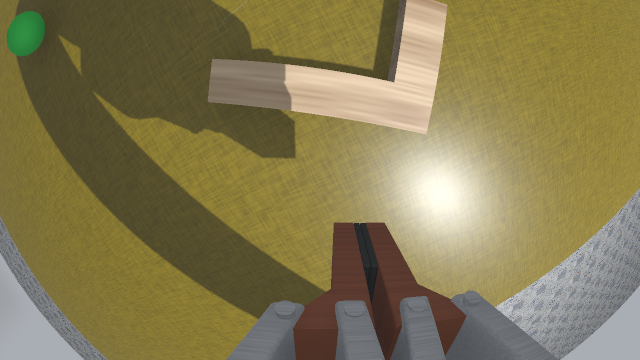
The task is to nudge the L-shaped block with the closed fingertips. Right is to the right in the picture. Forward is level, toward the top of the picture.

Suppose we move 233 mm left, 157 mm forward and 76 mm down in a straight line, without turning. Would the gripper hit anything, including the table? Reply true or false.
true
